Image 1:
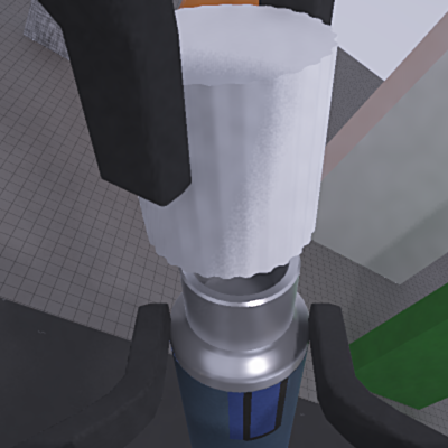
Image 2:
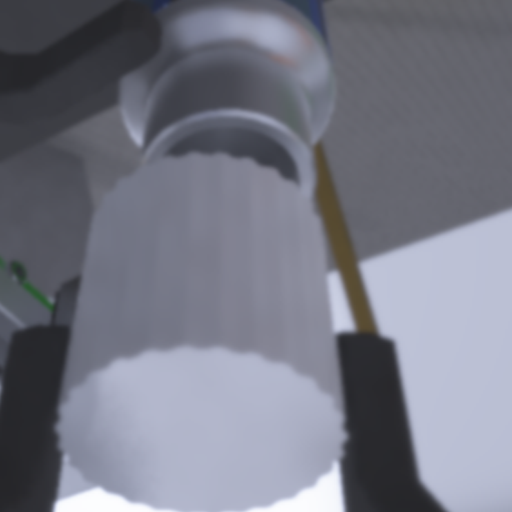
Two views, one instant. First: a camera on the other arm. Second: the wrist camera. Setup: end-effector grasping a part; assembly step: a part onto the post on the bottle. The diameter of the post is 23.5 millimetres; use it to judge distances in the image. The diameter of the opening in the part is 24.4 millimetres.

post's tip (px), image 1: (239, 257)
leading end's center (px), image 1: (230, 217)
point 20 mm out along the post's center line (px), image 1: (239, 167)
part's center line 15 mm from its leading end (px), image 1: (226, 136)
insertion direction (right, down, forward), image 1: [0.00, 0.69, 0.72]
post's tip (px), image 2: (227, 185)
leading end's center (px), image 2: (206, 246)
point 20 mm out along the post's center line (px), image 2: (227, 298)
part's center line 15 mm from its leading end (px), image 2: (203, 339)
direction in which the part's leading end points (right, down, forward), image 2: [0.04, -0.68, 0.74]
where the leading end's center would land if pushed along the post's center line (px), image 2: (207, 184)
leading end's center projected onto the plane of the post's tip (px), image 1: (231, 265)
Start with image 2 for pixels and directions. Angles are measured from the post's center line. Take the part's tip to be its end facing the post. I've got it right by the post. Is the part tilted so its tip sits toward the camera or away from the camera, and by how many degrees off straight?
Tip away from the camera, 2°
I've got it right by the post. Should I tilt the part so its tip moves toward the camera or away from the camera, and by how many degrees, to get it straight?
Tip toward the camera, 2°
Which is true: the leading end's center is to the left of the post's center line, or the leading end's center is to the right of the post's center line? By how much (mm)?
2.6 mm left
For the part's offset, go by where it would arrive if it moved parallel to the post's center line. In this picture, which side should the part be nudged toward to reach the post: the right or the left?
It should be nudged toward the right.
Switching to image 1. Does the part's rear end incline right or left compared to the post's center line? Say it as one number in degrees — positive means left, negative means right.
2
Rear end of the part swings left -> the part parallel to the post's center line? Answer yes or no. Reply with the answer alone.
no
